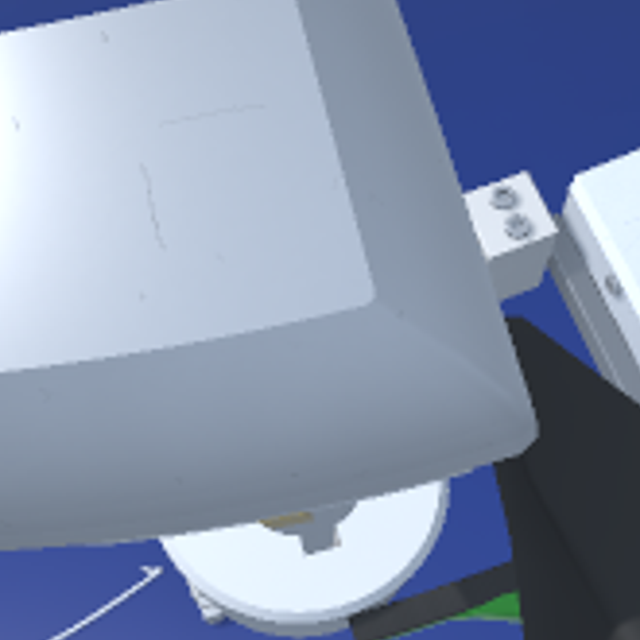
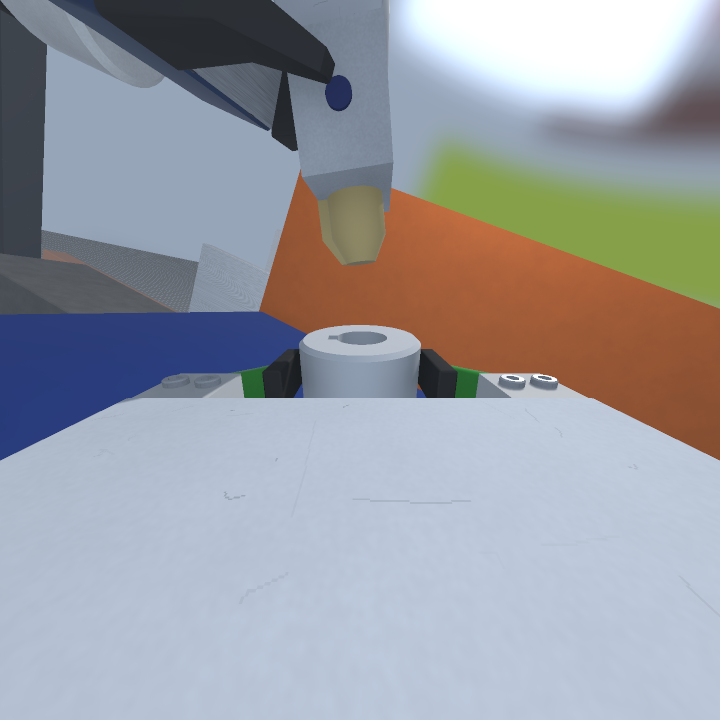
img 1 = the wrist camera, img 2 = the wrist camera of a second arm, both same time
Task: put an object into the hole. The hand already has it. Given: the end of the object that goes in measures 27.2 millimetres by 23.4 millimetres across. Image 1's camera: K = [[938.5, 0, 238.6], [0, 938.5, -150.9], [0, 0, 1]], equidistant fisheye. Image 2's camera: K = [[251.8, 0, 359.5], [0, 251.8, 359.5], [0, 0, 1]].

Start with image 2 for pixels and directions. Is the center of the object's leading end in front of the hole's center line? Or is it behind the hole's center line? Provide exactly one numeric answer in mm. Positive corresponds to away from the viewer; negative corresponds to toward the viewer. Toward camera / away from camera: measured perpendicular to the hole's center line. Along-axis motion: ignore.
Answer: +3.4
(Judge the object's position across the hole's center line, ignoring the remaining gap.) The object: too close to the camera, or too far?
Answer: Too far
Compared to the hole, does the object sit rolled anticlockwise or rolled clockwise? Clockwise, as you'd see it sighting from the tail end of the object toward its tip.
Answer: clockwise
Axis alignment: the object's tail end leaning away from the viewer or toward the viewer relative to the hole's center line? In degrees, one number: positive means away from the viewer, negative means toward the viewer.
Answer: +6
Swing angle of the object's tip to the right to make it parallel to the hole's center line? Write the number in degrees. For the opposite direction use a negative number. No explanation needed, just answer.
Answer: -6
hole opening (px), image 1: (300,477)
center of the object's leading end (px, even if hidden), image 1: (279,439)
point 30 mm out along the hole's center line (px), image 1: (299,437)
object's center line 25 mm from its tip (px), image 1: (262,415)
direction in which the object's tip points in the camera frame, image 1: [0.13, 0.69, 0.71]
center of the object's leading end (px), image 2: (361,263)
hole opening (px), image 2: (361,337)
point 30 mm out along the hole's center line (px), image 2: (361,271)
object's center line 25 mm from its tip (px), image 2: (355,200)
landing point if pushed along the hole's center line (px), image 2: (361,335)
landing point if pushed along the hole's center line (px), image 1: (283,482)
